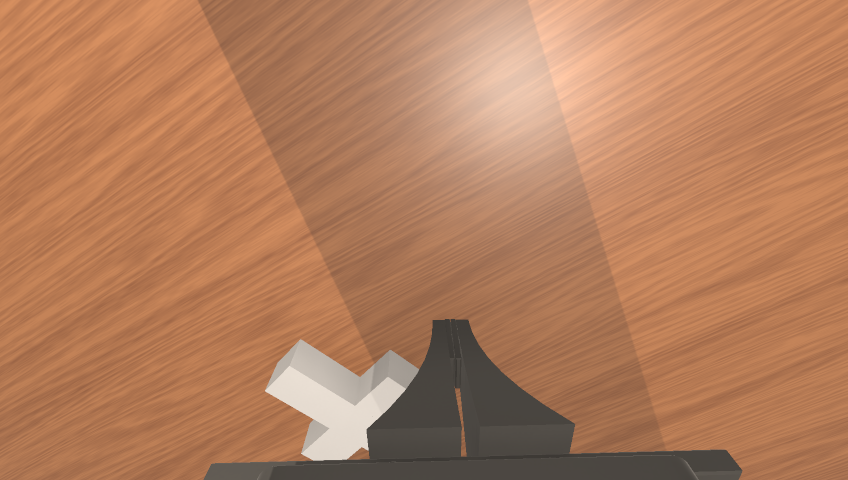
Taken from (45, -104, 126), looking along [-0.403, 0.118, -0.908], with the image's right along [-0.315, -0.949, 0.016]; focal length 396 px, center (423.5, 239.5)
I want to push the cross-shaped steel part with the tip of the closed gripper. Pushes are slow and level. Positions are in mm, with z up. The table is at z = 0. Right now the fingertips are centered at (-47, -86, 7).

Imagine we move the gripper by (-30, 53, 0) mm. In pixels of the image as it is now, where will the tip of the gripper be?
(348, 420)

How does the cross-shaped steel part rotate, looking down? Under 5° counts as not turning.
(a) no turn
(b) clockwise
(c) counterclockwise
a
